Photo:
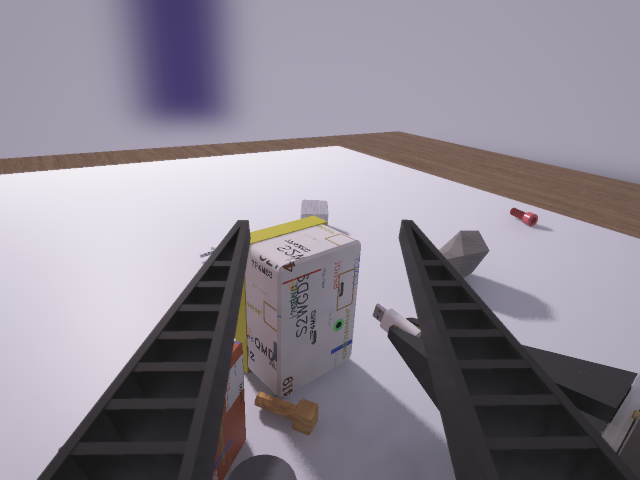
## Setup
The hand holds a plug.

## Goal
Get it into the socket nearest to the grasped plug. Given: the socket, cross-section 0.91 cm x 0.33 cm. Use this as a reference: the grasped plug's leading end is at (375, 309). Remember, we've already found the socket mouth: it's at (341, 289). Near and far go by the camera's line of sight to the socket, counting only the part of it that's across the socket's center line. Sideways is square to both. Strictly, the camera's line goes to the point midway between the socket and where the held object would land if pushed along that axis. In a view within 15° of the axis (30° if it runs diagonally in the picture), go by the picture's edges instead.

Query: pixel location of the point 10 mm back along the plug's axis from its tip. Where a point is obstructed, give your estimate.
(390, 321)
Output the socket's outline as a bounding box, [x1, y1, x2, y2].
[338, 282, 343, 296]
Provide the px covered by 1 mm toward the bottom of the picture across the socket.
1.8
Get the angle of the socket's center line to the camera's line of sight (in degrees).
53.4
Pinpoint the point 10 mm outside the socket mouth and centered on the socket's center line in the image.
(354, 297)
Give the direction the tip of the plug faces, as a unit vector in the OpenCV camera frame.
[-0.66, -0.47, 0.58]
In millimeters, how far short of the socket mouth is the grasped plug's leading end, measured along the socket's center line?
24.3 mm
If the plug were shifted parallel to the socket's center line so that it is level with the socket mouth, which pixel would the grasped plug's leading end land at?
(342, 290)
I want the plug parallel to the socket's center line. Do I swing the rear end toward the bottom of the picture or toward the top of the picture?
Up
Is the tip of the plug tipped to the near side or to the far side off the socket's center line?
Near side
